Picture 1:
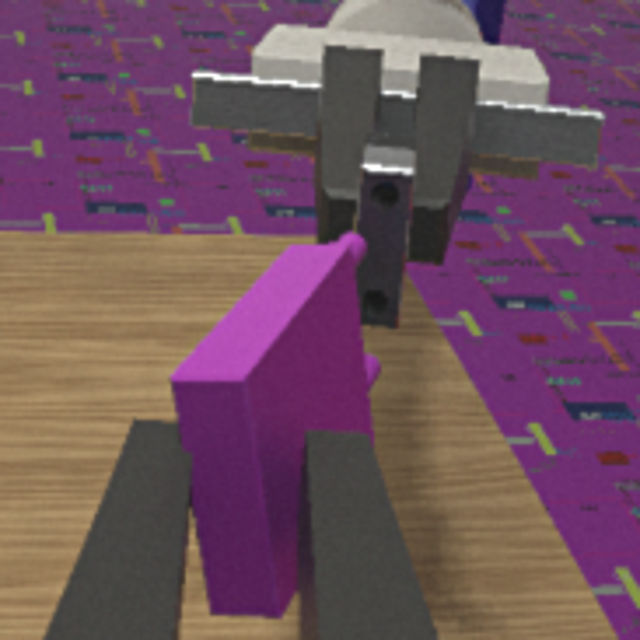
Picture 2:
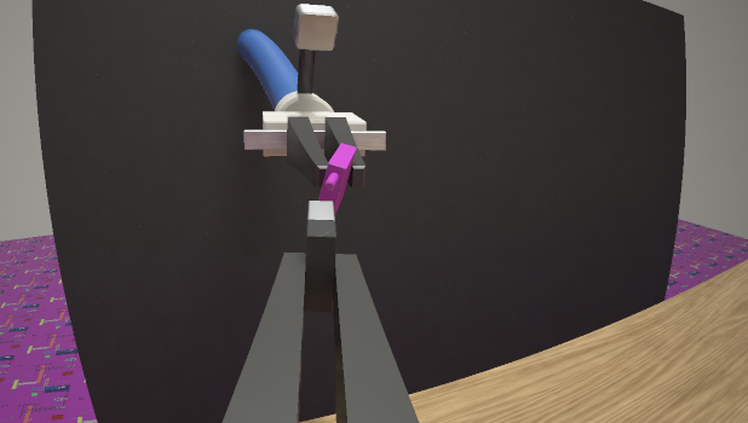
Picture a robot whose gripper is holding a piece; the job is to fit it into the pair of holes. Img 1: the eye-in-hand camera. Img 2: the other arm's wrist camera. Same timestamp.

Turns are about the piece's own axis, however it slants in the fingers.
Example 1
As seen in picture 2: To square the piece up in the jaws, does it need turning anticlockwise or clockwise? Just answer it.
anticlockwise
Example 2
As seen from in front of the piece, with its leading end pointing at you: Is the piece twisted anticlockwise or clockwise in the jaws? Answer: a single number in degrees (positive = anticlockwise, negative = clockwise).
-12
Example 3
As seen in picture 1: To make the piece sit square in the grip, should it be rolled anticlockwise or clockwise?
clockwise
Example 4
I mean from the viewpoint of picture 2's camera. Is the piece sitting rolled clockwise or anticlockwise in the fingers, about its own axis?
clockwise
